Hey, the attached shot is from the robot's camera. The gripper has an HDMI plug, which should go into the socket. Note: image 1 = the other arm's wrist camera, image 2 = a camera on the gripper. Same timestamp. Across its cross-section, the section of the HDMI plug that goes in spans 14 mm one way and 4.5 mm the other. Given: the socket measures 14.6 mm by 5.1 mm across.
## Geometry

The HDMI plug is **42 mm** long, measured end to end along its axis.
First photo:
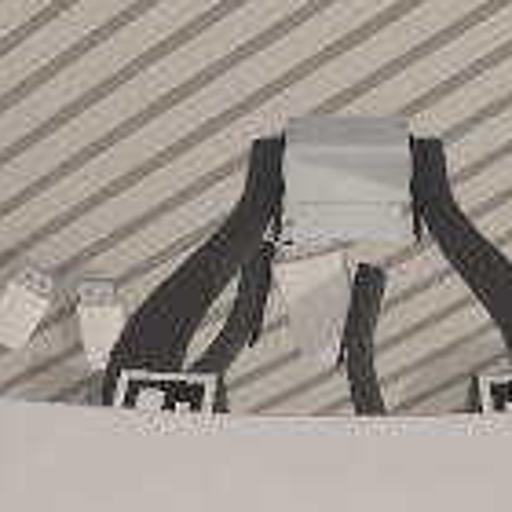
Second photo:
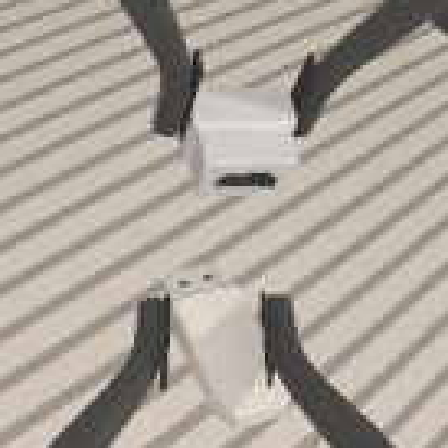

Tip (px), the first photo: x=295, y=221
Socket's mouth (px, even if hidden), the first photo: x=347, y=224
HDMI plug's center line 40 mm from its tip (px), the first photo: x=336, y=347
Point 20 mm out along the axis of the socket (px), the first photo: x=347, y=293
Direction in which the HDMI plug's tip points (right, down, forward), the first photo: [-0.25, -0.93, -0.27]
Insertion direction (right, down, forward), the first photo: [0.00, -0.92, -0.40]
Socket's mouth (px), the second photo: x=247, y=180
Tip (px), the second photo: x=187, y=272
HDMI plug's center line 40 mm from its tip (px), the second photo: x=258, y=410
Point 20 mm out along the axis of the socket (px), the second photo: x=262, y=252
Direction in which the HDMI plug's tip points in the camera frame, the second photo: [-0.40, -0.75, 0.52]
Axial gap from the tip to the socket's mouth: 13 mm
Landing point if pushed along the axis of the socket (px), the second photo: x=180, y=227
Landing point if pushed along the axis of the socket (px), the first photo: x=294, y=176

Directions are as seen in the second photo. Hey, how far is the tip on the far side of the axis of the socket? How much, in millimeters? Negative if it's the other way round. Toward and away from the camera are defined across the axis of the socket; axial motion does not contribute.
16

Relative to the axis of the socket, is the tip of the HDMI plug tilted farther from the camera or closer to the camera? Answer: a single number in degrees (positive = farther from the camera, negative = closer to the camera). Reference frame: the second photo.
3

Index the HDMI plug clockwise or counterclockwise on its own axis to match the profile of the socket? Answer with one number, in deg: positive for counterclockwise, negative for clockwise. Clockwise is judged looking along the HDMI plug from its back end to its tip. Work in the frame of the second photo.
1

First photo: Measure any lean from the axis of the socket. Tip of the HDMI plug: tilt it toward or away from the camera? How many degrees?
Toward, 8°

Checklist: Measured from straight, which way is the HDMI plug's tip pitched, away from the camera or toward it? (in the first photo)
The tip is pitched 8° away from the camera.
